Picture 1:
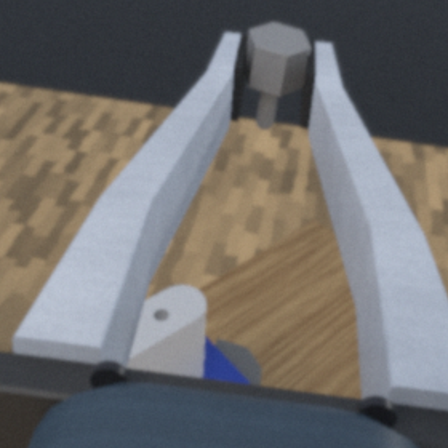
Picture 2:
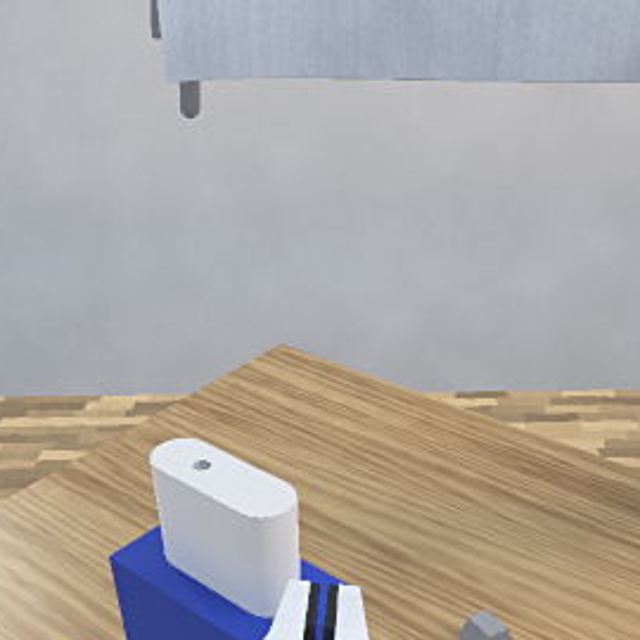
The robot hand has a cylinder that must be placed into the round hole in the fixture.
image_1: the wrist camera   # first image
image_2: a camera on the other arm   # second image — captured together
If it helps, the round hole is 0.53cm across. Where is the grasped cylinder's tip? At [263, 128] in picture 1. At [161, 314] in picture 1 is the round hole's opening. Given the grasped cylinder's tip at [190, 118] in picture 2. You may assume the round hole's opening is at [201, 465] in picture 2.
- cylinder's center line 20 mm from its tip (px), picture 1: [274, 70]
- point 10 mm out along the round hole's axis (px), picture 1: [161, 293]
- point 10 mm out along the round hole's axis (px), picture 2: [197, 434]
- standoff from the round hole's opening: 82.1 mm
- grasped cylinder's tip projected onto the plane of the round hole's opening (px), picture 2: [219, 410]
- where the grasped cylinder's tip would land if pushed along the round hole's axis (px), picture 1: [246, 334]
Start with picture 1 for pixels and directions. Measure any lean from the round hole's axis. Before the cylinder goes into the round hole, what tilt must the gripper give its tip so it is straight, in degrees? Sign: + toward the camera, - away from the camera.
+5°
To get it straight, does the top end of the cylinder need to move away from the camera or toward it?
Away
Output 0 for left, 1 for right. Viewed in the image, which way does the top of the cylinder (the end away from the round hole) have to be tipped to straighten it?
0
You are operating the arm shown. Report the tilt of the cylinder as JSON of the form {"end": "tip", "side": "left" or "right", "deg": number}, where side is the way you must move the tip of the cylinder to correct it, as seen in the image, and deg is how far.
{"end": "tip", "side": "right", "deg": 4}
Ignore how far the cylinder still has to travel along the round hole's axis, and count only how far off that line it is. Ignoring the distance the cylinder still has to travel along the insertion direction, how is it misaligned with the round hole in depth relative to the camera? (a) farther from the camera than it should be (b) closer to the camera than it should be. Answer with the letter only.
b
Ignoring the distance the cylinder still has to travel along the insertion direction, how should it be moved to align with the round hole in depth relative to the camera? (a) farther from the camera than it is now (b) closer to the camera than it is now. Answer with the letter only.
a
